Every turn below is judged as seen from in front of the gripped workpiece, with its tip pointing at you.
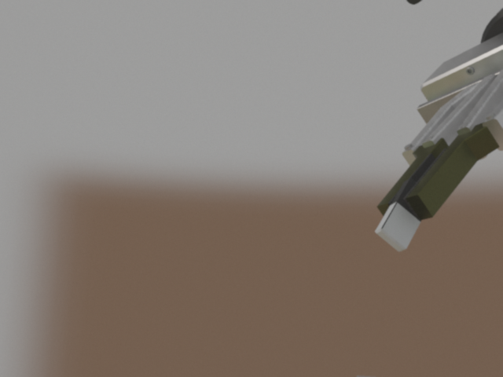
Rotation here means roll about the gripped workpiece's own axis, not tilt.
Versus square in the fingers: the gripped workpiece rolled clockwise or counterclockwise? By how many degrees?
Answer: counterclockwise, 13.2°
